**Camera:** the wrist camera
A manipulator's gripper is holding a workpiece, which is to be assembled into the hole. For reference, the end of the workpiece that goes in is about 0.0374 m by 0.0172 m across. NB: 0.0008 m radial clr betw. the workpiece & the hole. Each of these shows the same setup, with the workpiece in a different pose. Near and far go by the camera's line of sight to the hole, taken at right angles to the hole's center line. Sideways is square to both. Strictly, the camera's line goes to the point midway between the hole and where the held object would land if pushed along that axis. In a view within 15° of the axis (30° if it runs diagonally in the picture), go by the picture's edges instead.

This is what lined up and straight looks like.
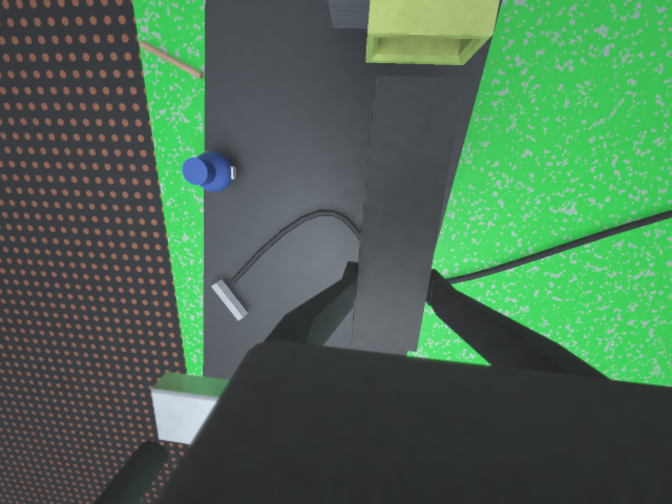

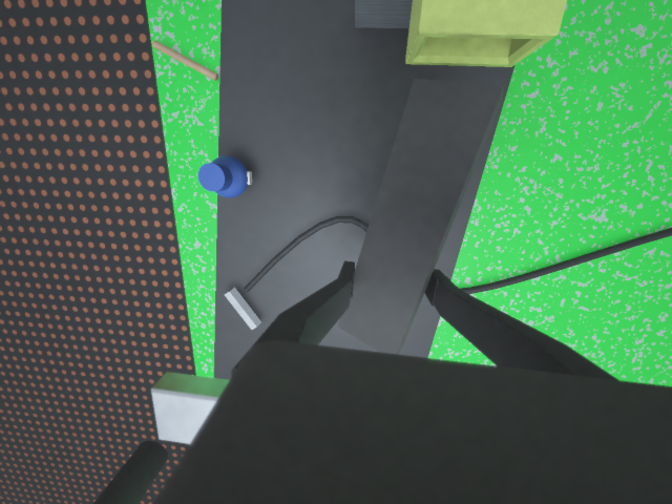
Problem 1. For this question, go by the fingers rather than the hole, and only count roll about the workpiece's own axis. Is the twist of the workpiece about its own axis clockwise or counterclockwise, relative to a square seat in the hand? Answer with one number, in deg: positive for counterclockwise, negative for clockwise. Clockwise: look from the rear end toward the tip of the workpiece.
27
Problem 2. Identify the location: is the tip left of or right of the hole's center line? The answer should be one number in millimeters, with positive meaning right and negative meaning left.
-2.4
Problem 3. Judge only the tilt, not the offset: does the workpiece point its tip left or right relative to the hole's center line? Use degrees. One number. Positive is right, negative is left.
11
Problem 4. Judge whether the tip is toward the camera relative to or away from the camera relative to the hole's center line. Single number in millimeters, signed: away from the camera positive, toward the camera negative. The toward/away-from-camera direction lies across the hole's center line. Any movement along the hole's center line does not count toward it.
8.3
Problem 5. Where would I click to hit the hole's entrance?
x=470, y=52

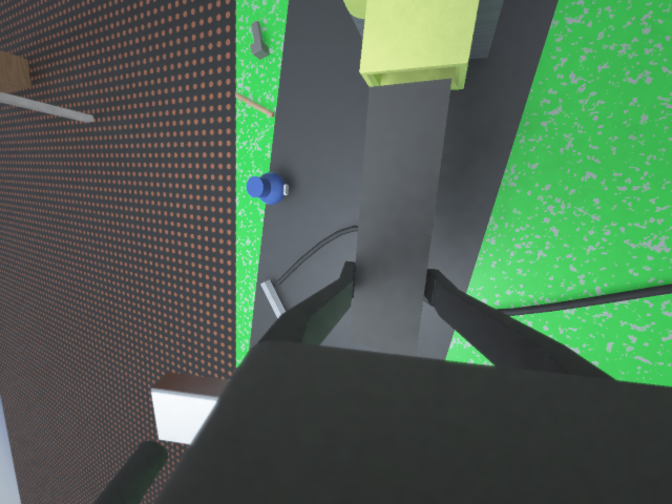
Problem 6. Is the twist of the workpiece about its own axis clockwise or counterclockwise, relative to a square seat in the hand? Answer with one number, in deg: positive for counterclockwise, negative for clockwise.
17
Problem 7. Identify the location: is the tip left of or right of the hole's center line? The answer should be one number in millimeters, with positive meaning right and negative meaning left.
-0.8
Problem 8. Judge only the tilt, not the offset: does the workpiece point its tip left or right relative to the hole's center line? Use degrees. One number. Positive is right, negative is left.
-2
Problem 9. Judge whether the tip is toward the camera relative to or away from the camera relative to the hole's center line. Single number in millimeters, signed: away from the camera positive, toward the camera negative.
-4.9
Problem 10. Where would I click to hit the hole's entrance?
x=412, y=81

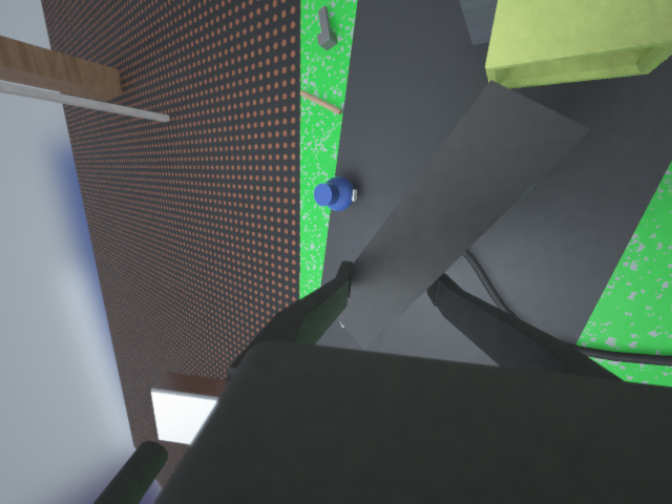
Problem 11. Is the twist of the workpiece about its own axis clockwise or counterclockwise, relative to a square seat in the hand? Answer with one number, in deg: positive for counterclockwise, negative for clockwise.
35
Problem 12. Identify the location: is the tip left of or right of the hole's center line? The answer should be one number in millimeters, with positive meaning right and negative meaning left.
-5.7
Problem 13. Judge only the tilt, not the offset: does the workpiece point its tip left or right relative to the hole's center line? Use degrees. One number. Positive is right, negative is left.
30
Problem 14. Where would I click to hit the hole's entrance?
x=565, y=71

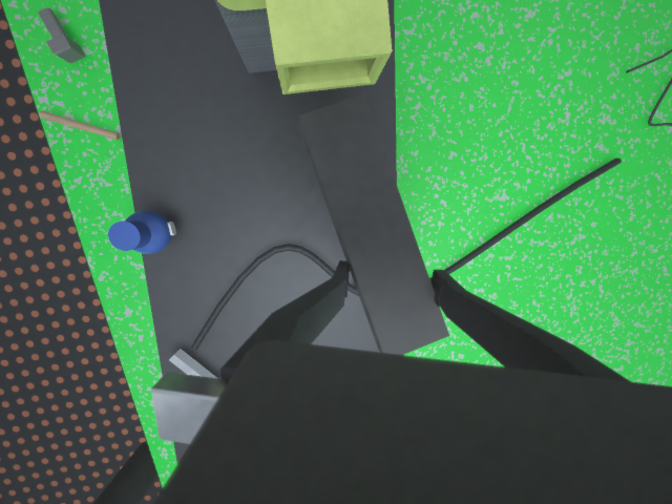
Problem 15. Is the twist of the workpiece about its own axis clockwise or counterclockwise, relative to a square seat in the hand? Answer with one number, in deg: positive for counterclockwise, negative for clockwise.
-10
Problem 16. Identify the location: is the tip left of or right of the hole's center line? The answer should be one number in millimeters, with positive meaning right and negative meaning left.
-3.1
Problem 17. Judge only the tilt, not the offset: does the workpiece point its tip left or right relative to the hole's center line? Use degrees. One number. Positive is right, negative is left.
-12
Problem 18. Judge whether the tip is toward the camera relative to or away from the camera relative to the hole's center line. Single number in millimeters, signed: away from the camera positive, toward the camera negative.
22.1
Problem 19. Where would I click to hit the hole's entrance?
x=331, y=75

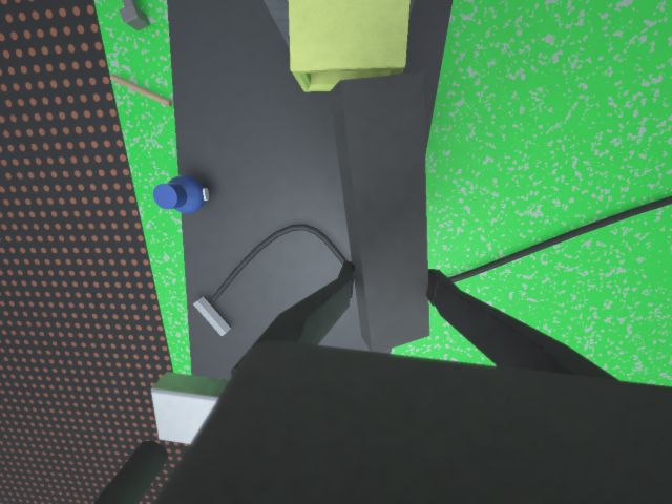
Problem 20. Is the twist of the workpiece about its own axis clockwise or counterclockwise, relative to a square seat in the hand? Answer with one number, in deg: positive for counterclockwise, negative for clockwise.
-21
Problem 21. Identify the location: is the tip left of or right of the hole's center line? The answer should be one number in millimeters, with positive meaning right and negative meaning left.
12.2
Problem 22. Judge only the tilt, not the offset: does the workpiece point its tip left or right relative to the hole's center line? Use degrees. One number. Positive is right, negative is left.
-8
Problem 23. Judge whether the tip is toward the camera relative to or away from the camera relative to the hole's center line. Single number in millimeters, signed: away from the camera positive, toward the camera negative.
-9.1
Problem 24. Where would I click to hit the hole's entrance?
x=347, y=81

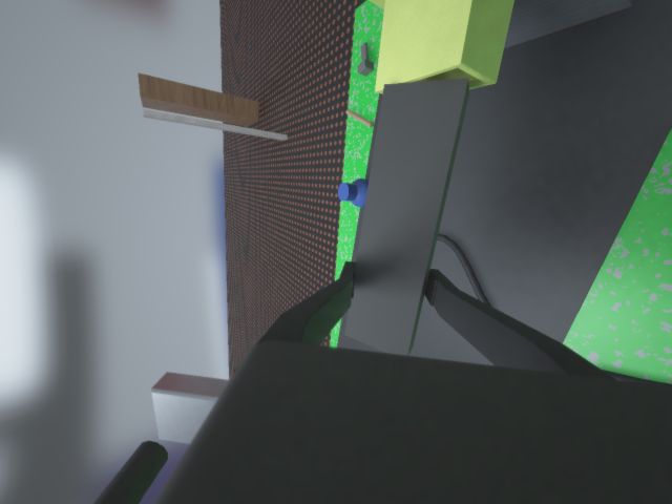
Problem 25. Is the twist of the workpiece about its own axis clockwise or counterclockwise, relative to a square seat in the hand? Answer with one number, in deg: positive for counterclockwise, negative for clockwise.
24
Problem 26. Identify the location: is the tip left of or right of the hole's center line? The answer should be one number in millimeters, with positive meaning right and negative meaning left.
-1.5
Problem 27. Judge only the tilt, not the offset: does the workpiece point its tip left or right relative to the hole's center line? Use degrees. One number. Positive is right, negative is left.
2
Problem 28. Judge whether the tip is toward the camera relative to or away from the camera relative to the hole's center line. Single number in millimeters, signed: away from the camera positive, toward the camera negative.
-2.0
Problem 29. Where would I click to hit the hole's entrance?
x=429, y=88
